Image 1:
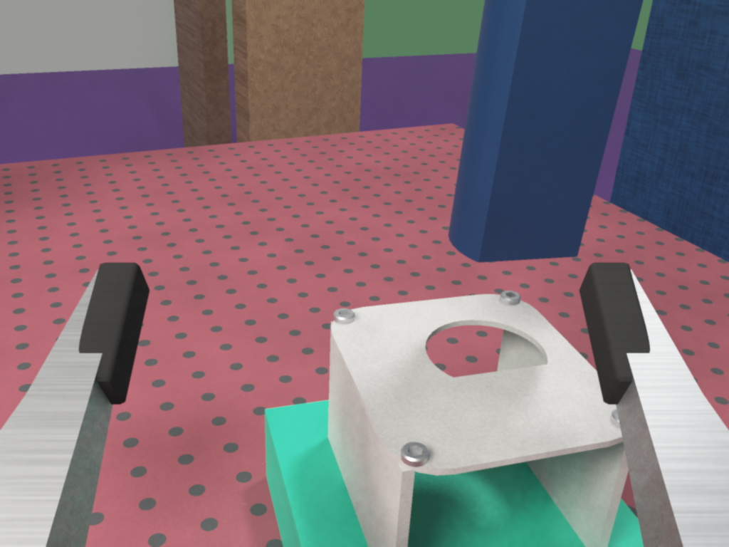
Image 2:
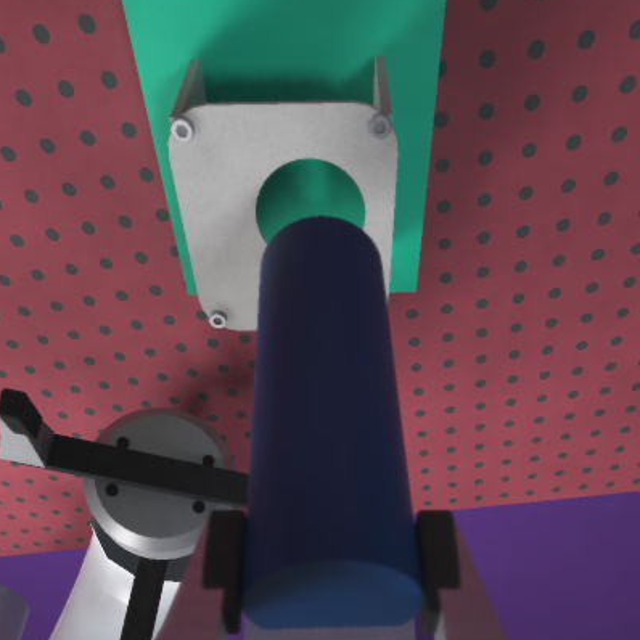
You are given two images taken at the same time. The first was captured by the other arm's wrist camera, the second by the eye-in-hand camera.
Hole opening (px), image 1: [485, 351]
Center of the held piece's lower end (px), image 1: [512, 242]
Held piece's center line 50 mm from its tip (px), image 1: [552, 45]
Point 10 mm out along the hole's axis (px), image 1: [490, 320]
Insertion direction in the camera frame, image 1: [-0.04, 0.89, 0.46]
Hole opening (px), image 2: [310, 216]
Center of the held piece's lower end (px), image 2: [321, 274]
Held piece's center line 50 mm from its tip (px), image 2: [326, 406]
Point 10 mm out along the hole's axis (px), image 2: [309, 233]
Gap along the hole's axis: 32.7 mm
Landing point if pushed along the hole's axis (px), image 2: [322, 213]
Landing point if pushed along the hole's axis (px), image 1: [496, 347]
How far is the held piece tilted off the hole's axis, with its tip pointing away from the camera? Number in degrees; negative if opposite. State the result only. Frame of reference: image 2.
-2
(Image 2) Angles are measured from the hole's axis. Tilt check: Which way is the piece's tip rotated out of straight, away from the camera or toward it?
The tip is rotated 2° toward the camera.
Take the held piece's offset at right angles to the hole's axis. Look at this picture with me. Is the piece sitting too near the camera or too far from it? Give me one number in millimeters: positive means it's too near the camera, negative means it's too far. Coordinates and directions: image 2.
+1.2 mm
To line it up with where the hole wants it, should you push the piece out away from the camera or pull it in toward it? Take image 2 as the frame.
Push out
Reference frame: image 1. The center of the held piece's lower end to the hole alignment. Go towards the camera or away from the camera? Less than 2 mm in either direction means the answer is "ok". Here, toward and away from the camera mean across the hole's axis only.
Towards
